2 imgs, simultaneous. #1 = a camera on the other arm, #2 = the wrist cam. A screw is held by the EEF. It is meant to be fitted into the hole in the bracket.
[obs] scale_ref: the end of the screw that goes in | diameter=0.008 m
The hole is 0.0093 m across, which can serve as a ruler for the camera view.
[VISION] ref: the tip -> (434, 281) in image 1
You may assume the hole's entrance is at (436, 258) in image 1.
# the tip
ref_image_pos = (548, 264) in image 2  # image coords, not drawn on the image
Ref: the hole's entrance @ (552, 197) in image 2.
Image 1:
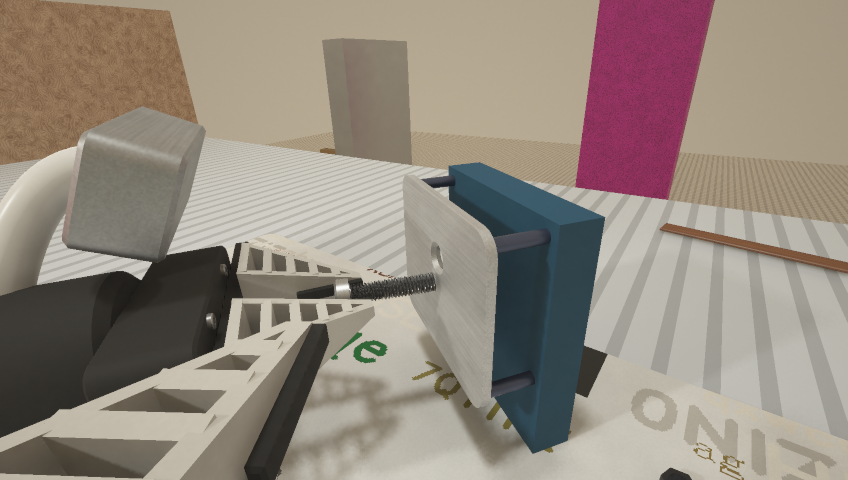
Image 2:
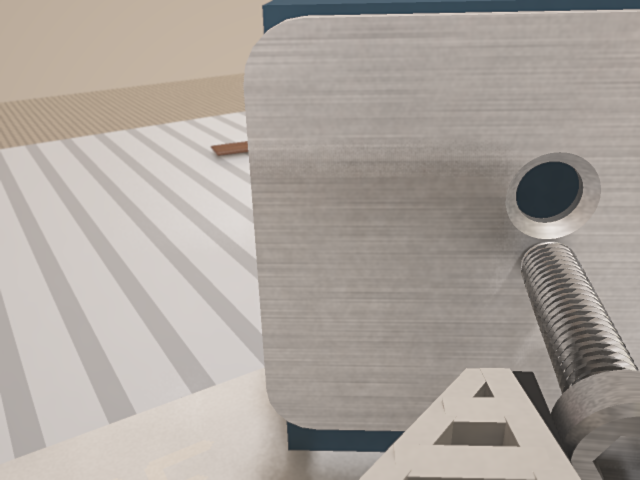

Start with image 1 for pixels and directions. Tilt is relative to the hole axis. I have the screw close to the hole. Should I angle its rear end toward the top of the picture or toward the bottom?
Bottom
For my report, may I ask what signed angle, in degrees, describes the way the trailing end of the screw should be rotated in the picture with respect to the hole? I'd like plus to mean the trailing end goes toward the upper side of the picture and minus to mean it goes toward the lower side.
-3°
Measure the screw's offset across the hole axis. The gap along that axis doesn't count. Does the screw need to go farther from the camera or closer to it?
Closer to the camera, by 4.7 mm.
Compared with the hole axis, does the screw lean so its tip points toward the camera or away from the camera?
Toward
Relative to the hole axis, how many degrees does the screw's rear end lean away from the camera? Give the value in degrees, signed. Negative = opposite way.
5
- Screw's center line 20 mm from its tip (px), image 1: (383, 289)
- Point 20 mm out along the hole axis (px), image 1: (385, 267)
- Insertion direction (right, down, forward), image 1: [0.94, -0.16, 0.30]
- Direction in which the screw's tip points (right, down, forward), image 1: [0.97, -0.12, 0.22]
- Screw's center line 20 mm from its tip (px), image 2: (583, 345)
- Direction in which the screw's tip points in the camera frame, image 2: [0.14, -0.42, 0.90]
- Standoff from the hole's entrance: 1.3 mm
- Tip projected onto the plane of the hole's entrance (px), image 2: (545, 260)
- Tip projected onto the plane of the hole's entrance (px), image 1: (437, 281)
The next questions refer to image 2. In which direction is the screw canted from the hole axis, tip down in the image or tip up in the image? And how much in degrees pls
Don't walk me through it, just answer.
0°
